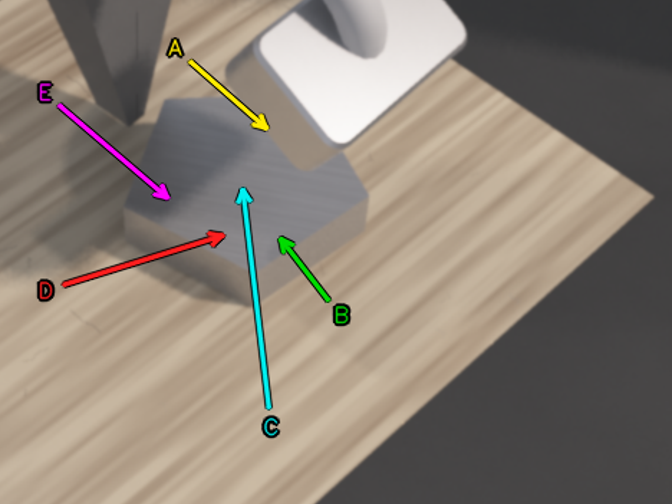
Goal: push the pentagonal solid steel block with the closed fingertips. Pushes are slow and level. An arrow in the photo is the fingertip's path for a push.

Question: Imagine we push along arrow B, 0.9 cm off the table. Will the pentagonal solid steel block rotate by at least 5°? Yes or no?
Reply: No

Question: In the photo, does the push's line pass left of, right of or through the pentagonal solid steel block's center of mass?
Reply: Through it

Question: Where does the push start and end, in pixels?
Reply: From (328, 299) to (281, 239)
